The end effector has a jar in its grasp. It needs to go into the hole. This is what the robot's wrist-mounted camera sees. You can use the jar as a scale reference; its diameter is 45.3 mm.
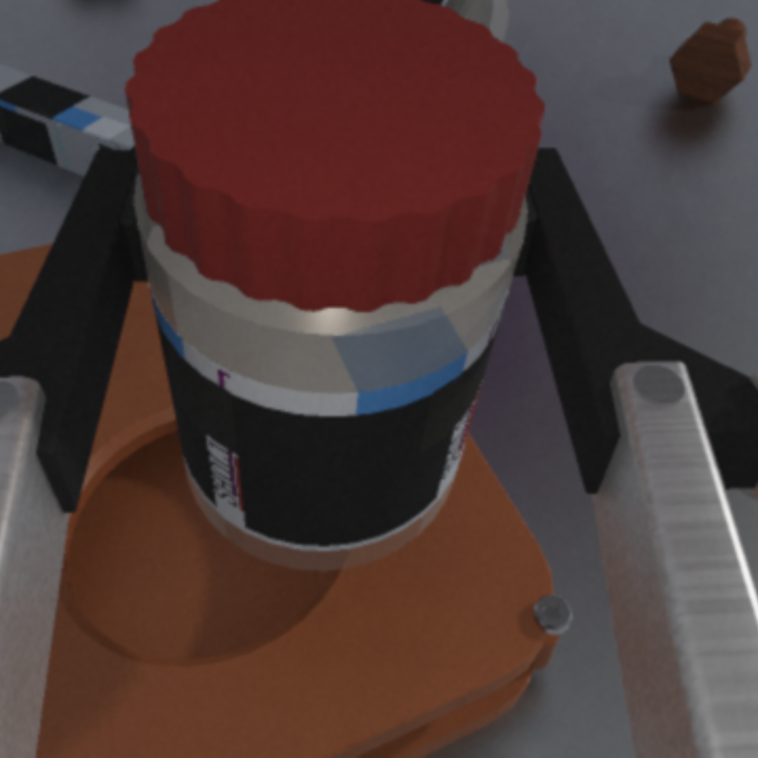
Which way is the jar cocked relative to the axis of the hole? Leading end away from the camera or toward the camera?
away
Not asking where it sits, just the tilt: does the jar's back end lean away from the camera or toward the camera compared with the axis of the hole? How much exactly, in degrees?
toward, 6°
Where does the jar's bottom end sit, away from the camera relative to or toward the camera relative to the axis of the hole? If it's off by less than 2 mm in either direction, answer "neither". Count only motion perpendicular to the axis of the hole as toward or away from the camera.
toward
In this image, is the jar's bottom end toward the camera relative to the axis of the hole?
yes
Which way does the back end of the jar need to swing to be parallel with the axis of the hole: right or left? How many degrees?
left, 2°
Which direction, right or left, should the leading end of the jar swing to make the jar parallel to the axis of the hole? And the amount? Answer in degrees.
right, 2°
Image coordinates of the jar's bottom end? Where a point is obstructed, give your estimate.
(323, 444)
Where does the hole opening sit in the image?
(207, 514)
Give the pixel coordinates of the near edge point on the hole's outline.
(215, 650)
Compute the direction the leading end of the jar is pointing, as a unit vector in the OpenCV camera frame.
[-0.09, 0.68, 0.73]
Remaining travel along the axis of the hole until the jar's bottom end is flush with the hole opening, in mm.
27.4 mm
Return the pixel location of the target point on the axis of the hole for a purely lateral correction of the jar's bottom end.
(188, 425)
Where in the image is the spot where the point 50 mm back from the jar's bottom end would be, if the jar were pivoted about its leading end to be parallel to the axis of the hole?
(315, 205)
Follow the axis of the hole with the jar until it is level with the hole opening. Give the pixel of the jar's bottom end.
(326, 531)
